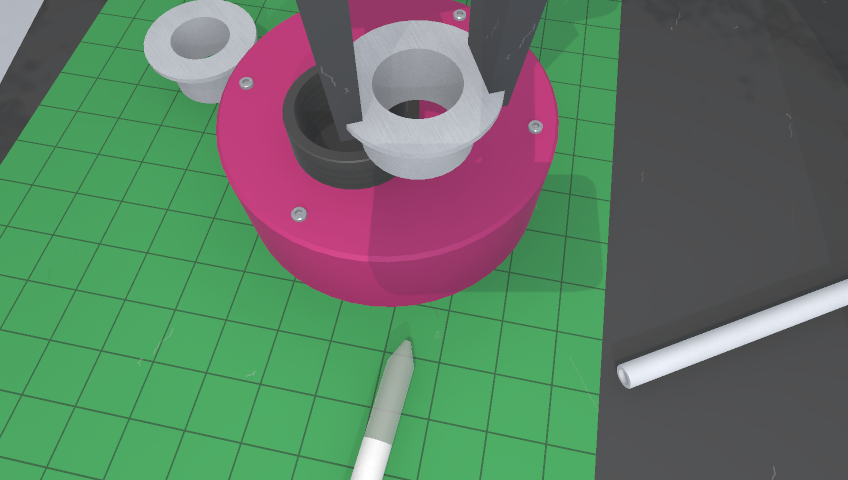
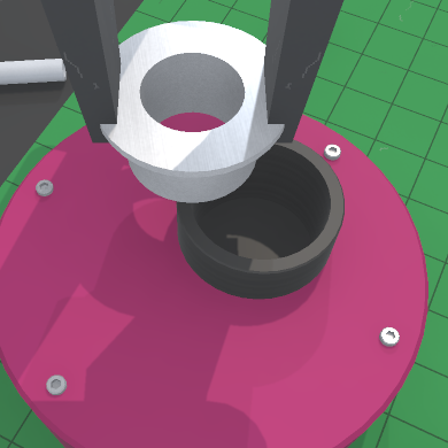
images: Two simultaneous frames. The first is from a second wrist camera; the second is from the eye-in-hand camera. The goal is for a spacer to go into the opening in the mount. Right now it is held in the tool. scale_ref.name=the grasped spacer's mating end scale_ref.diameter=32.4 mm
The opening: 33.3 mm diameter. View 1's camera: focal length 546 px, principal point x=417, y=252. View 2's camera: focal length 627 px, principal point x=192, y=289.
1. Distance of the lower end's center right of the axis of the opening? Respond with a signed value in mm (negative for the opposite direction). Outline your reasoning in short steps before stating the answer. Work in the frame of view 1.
Lower end at x=417, y=131, opening at x=351, y=105
Gap along the axis ≈ 0.3 mm
Pushed straight in, it lands at x=417, y=132
Its miss has a component of 64.3 px right
Scale that way ≈ 3.47 px/mm
Offset = 64.3 / 3.47 = 18.5 mm
=> 18.5

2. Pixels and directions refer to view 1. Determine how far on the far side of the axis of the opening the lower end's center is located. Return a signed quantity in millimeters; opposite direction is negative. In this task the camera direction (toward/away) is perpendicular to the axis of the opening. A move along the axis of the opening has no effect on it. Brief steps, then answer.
View 1: lower end at x=417, y=131, opening at x=351, y=105
View 2: lower end at x=192, y=148, opening at x=260, y=198
Let g be the gap along the axis, d the offset away from view 1's camera, and s the offset to the right in view 1
s ≈ 18.5 mm
In view 1 it looks -9.6 mm out along the axis: 0.66 g + 0.75 d - 0.06 s = -9.6
In view 2 it looks 9.4 mm out along the axis: 0.57 g - 0.82 d - 0.01 s = 9.4
Solving: g = 0.2 mm, d = -11.5 mm
=> -11.5

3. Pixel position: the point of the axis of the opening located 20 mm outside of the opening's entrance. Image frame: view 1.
x=342, y=52

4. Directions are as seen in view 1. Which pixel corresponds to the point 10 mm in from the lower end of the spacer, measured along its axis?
x=417, y=107

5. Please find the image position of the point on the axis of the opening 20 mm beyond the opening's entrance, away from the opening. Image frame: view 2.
x=269, y=144

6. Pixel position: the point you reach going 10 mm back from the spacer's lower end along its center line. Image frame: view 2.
x=192, y=120

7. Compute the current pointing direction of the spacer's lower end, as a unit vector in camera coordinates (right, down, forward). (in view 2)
[0.00, 0.44, 0.90]

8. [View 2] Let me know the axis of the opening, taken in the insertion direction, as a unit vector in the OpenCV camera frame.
[0.00, 0.43, 0.90]

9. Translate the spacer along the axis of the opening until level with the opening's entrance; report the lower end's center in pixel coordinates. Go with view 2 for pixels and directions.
x=192, y=149

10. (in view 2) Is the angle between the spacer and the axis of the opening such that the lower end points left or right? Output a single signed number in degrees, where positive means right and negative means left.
0
